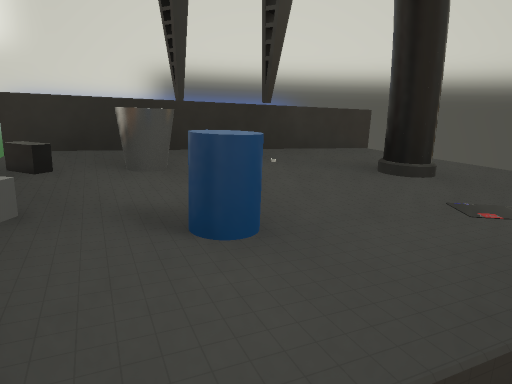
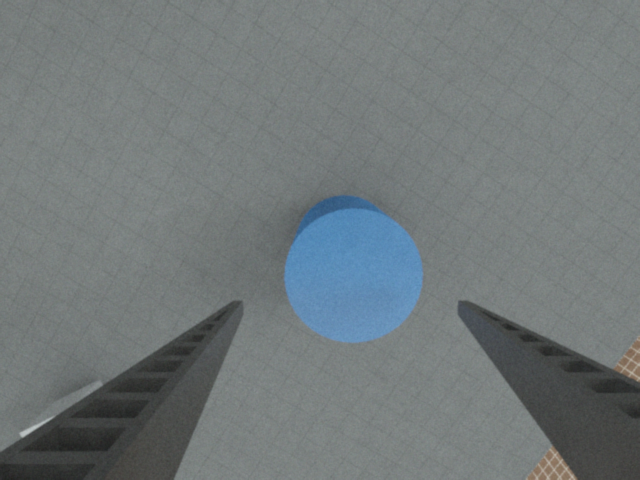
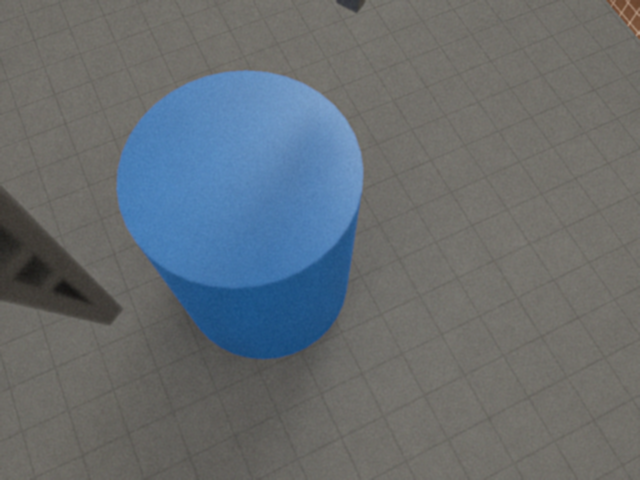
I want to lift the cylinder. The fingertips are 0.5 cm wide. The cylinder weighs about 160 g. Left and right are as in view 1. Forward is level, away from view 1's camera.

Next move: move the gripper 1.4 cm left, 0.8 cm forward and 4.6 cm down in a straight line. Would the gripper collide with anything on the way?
Yes.
